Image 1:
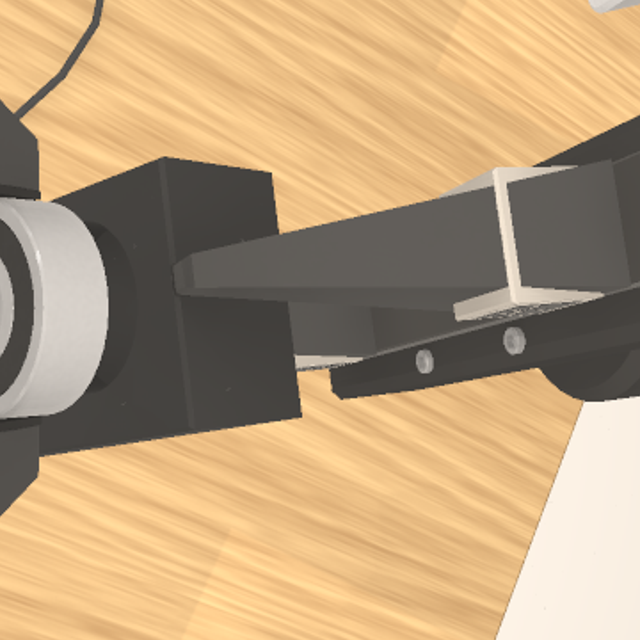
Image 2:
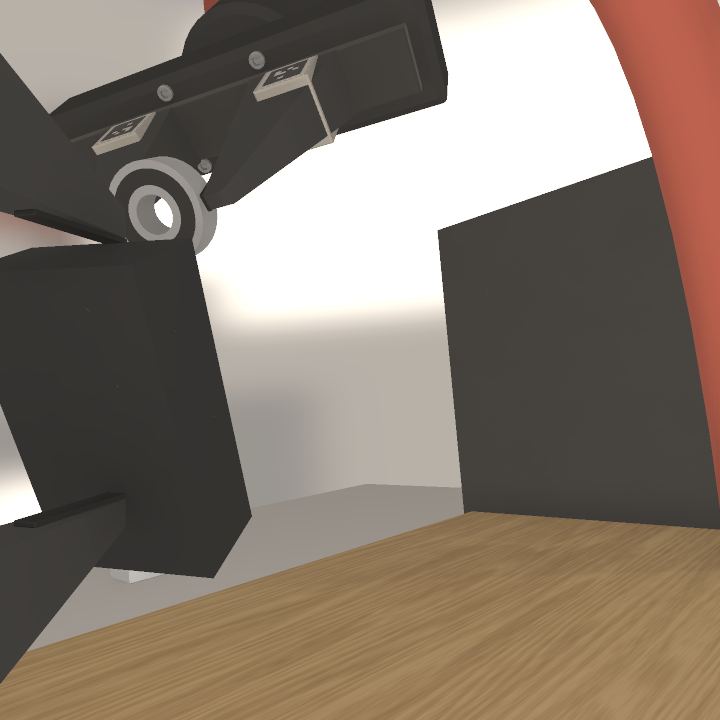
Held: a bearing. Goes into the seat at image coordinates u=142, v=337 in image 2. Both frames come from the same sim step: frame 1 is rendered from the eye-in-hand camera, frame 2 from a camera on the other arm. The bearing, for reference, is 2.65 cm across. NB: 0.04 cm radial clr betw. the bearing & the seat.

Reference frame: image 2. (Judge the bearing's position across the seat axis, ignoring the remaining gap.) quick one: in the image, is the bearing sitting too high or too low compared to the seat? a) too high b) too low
a
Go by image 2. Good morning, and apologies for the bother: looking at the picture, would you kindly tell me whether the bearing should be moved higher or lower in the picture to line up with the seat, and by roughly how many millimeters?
Lower, by 24.2 mm
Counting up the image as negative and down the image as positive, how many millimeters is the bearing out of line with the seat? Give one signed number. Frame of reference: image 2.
-24.2 mm
